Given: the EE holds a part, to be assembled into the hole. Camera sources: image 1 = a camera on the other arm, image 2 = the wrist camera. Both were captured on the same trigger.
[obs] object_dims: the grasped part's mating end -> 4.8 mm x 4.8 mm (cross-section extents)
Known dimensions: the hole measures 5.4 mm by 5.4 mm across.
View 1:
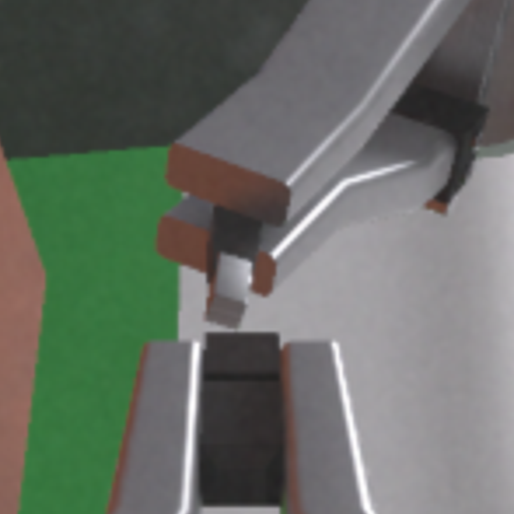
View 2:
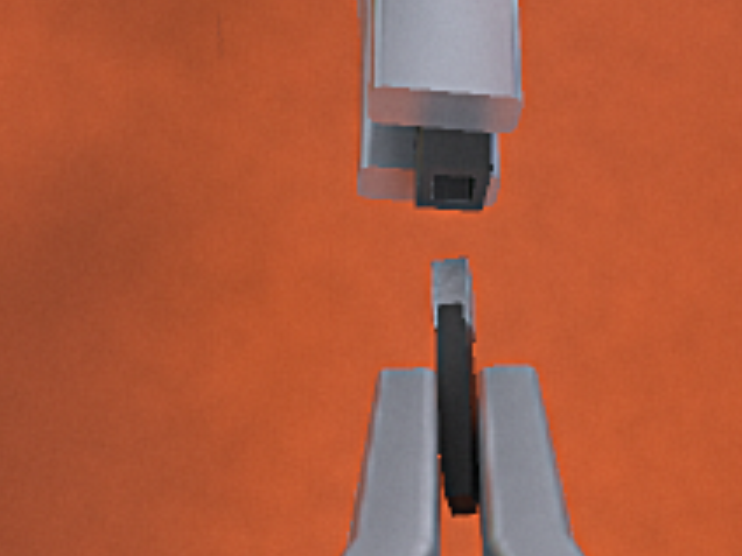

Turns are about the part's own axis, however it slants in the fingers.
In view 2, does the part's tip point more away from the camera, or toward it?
Away
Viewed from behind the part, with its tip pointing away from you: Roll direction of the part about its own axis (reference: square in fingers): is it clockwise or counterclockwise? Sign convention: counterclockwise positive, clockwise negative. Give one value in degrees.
9.0
